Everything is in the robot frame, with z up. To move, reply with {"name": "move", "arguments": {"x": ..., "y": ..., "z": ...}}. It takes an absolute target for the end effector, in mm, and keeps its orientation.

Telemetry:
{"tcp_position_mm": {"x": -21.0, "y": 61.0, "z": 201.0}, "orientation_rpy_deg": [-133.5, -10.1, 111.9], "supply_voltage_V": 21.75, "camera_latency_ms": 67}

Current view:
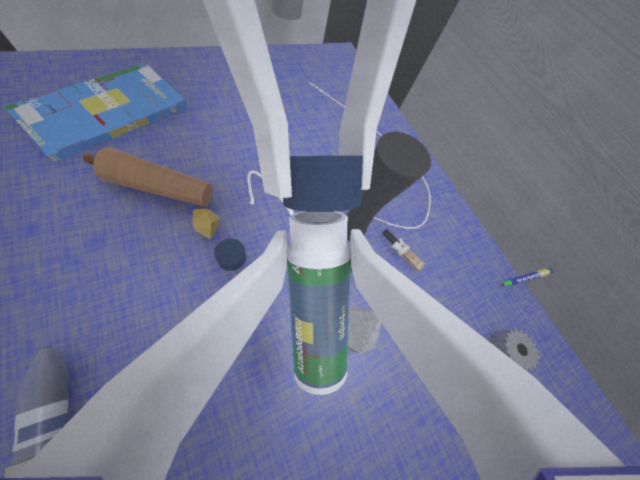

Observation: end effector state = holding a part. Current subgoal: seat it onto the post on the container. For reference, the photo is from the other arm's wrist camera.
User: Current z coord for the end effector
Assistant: 201.0
